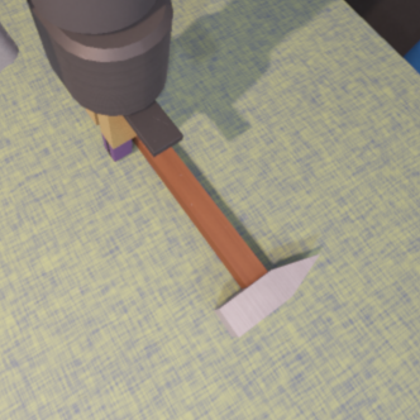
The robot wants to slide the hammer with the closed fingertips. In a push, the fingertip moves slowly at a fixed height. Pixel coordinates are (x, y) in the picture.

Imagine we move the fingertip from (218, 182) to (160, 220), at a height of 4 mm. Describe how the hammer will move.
It slides, and turns counterclockwise by about 35° (seen from above).

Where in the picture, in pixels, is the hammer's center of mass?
(251, 280)

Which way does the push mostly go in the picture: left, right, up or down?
left
